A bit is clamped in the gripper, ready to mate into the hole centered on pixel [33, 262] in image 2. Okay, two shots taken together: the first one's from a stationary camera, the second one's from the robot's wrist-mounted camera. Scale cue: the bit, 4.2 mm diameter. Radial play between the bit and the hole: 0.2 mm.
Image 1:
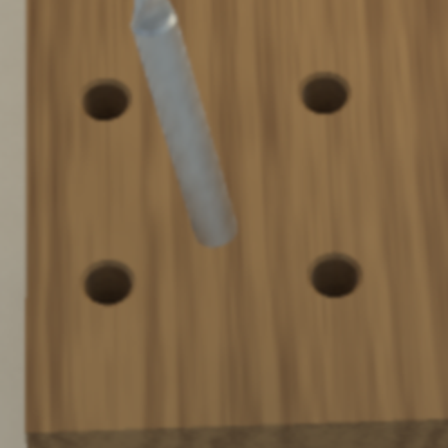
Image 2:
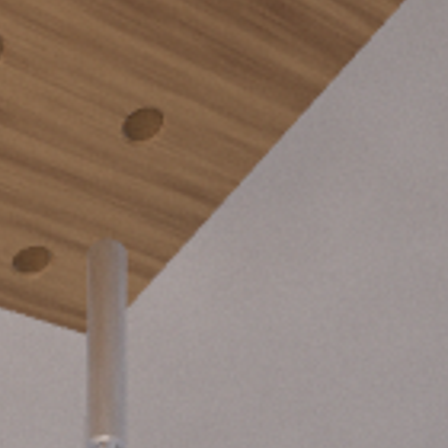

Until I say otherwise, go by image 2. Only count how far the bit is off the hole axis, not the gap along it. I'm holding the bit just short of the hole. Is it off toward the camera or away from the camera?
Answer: It's off toward the camera.
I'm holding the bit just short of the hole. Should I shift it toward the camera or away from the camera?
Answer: I should shift it away from the camera.
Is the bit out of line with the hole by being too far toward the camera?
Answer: Yes
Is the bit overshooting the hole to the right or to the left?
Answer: right
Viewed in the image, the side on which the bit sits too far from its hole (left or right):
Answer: Right
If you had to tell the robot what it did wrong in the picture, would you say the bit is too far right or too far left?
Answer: I'd say it's too far right.
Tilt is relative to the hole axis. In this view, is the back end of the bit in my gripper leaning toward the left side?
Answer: Yes
